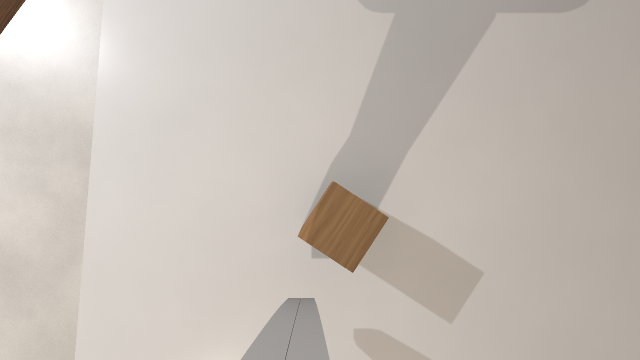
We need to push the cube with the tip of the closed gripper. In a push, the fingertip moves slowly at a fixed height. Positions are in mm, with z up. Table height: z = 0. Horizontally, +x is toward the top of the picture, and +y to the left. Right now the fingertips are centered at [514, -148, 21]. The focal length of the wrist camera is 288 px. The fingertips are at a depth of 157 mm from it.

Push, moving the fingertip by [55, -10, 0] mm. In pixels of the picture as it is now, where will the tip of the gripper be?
[319, 203]

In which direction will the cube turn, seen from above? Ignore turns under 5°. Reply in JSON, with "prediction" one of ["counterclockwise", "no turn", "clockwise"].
{"prediction": "clockwise"}
